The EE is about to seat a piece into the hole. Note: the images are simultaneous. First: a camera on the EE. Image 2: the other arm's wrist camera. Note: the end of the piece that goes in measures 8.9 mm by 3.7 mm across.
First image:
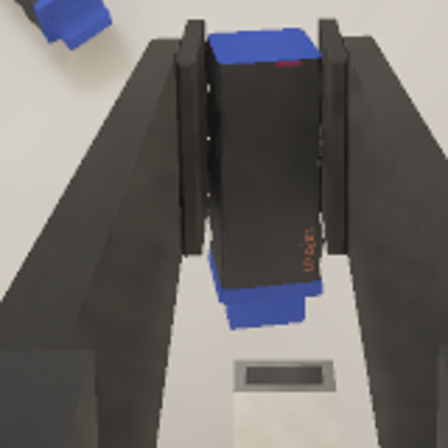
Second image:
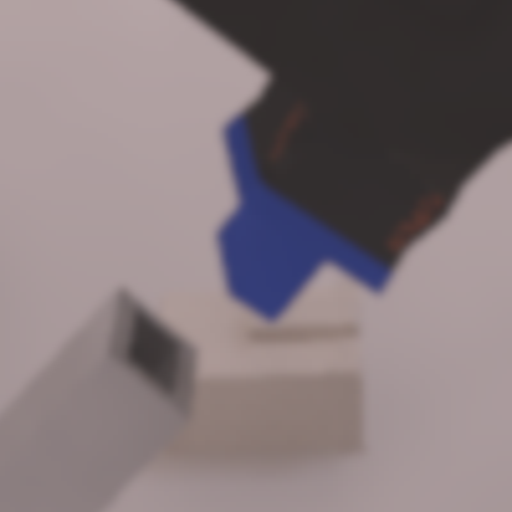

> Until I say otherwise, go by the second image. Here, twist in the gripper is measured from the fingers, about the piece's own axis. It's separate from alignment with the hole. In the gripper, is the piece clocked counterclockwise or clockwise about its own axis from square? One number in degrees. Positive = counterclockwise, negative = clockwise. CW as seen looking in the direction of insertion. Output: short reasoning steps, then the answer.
Across its tip, its midline runs from [221, 265] to [264, 293]
Square in the fingers, that would run from [221, 263] to [264, 295]
So it's rolled about 10° counterclockwise
So: 10
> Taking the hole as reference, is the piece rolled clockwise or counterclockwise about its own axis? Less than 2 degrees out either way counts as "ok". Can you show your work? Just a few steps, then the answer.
Across its tip, its midline runs from [221, 265] to [264, 293]
Matched to the hole, that would run from [221, 263] to [264, 295]
So it's rolled about 10° counterclockwise
So: Counterclockwise
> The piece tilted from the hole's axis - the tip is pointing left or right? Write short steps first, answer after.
Tip at [243, 279]
10 mm back along its center line: [341, 161]
If it were straight, that would be at [349, 167]
The difference has a component of 10.0 px left
At about 16.06 px/mm, that's 10.0 / 16.06 = 0.6 mm
Its back end leans asin(0.6 / 10) = 3° that way, so its tip points right
So: Right
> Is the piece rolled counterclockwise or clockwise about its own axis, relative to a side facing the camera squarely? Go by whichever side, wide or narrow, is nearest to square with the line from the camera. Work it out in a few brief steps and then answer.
Across its tip, its midline runs from [221, 265] to [264, 293]
Square to the camera, that would run from [221, 261] to [264, 297]
So it's rolled about 21° counterclockwise
So: Counterclockwise
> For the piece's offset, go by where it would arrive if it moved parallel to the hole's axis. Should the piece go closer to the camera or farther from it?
Closer
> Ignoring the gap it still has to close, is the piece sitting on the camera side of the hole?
No
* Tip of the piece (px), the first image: [264, 317]
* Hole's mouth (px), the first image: [284, 375]
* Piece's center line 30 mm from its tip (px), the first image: [263, 80]
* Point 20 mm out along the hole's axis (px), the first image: [282, 218]
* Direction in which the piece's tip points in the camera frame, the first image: [0.01, 0.96, 0.28]
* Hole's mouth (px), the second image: [154, 351]
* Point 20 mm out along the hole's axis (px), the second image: [367, 125]
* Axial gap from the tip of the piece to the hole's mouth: 6.7 mm
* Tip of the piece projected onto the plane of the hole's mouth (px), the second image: [173, 352]
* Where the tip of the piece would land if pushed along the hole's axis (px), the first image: [265, 368]
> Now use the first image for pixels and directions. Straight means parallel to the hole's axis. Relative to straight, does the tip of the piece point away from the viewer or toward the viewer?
away
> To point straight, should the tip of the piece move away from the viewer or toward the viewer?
toward
